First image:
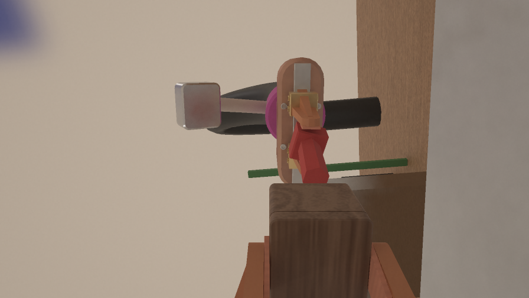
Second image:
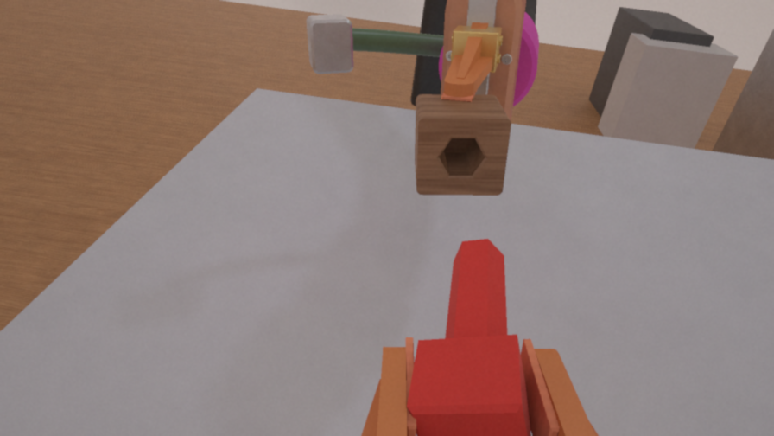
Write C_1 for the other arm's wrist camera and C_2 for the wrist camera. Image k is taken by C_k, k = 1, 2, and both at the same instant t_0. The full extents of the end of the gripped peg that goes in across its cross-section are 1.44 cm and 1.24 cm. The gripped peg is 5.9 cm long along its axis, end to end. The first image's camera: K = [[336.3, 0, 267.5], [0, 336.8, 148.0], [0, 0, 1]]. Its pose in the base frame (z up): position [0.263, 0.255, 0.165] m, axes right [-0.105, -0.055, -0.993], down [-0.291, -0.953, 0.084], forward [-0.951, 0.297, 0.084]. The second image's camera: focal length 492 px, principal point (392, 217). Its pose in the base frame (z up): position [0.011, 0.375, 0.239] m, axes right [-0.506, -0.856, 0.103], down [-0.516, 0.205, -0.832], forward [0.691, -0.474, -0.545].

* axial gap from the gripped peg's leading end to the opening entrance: 49.3 mm

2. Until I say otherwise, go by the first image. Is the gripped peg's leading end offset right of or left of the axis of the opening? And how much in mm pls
right, 9.2 mm

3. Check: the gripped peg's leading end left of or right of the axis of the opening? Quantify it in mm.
right, 9.2 mm
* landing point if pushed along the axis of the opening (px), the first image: (333, 223)
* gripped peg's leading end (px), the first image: (315, 179)
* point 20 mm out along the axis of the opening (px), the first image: (303, 201)
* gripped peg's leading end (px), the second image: (478, 258)

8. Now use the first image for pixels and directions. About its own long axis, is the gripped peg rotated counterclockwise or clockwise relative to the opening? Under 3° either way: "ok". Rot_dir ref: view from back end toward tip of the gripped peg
counterclockwise
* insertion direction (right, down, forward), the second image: [0.01, -0.50, 0.87]
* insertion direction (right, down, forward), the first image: [0.00, 0.25, -0.97]

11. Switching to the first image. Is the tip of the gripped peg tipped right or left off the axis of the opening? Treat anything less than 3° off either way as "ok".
left
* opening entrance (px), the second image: (462, 158)
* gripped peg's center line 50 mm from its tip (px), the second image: (473, 404)
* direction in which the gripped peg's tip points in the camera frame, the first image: [-0.02, 0.40, -0.92]
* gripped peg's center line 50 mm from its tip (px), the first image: (307, 142)
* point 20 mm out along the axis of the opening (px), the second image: (468, 182)

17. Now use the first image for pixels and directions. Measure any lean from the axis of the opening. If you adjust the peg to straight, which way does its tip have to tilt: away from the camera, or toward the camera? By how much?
Toward the camera, 8 degrees

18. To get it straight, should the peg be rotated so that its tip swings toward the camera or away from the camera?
Toward the camera
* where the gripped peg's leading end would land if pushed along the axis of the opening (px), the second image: (460, 182)
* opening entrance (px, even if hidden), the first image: (308, 223)

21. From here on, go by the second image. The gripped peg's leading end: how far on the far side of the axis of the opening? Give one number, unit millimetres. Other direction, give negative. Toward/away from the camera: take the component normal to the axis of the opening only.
+9.2

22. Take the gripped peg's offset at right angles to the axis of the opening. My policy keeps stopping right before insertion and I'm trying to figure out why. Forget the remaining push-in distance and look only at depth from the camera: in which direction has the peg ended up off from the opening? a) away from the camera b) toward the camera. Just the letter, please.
a

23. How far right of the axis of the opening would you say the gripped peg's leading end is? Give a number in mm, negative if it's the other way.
-2.9

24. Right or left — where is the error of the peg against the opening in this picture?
Left
